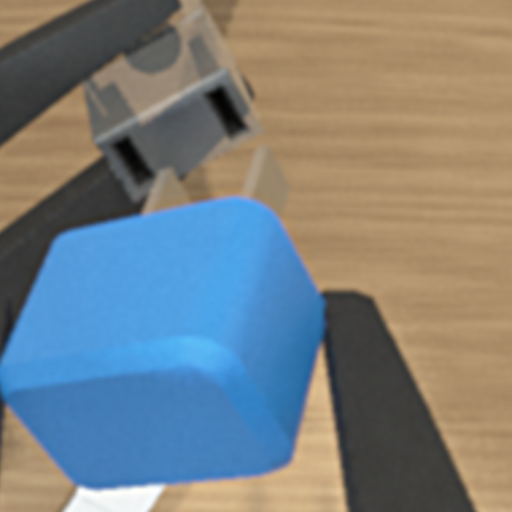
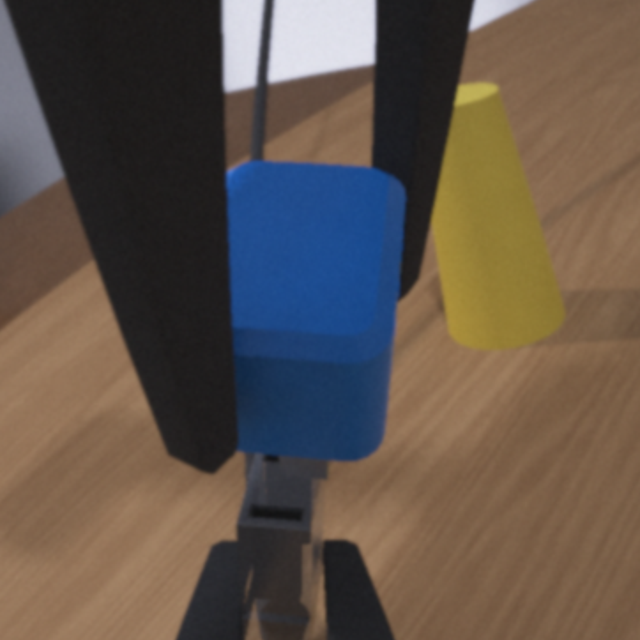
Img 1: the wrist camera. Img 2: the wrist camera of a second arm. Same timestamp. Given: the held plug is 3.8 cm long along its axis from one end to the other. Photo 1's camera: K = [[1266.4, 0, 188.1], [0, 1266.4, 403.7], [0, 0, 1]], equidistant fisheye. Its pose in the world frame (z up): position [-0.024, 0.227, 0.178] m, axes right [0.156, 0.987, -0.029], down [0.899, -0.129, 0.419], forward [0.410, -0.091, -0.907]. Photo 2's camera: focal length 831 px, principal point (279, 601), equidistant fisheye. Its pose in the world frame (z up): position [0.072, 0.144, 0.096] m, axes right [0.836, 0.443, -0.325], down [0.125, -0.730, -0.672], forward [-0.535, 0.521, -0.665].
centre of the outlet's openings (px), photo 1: (179, 137)
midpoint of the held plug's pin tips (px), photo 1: (225, 176)
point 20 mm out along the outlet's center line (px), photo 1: (206, 225)
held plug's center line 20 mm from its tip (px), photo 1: (183, 298)
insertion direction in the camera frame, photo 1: [-0.14, -0.64, 0.76]
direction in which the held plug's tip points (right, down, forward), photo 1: [0.24, -0.77, 0.60]
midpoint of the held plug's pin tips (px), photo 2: (311, 433)
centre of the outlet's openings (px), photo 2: (283, 483)
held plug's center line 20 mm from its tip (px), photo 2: (305, 346)
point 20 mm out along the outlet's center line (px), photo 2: (281, 358)
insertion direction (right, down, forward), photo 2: [0.01, 0.70, 0.72]
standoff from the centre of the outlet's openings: 6.8 mm
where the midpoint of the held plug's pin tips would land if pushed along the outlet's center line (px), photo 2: (311, 473)
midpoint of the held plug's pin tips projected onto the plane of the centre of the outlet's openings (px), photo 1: (215, 148)
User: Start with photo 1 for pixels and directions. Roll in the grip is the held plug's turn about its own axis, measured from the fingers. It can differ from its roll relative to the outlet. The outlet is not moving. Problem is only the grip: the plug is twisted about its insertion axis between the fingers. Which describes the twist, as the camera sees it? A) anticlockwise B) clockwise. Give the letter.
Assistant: A
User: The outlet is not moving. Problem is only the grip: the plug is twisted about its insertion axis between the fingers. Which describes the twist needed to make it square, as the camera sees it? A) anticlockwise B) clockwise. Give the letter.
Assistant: B
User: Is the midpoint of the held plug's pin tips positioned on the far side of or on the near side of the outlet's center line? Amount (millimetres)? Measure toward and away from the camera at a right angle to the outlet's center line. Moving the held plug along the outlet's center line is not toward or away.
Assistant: 2.9 mm to the far side
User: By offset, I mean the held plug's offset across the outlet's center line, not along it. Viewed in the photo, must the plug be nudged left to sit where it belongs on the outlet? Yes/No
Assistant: Yes
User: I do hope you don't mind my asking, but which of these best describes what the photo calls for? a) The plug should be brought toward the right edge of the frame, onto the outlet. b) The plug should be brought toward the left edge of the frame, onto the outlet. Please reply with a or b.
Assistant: b
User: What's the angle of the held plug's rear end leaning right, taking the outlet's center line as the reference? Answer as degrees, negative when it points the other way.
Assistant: -25
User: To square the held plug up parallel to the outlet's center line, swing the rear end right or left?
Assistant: right
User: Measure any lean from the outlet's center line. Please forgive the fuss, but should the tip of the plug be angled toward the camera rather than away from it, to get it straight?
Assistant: No
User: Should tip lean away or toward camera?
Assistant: away
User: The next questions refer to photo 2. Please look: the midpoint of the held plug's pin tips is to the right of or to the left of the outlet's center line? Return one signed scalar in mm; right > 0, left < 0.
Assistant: 4.0
